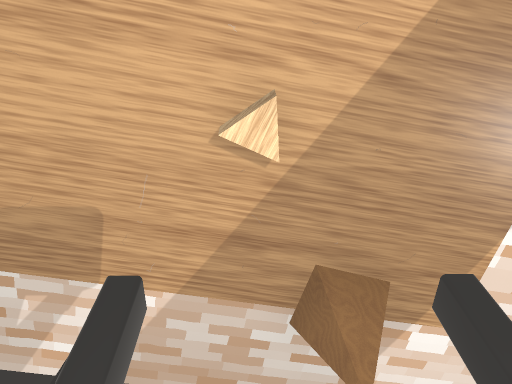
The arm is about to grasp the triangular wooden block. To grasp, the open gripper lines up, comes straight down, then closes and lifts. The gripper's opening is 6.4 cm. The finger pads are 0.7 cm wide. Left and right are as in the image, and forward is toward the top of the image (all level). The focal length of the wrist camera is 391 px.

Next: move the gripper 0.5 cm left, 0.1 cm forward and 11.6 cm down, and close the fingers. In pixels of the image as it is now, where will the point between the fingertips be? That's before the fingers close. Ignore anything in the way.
(256, 126)

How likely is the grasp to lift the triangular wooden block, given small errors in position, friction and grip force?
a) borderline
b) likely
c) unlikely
a

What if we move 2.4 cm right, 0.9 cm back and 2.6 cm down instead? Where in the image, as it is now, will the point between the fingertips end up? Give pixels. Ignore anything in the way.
(363, 252)

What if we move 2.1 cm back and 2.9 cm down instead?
(279, 278)

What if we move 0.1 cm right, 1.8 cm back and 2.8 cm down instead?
(282, 274)
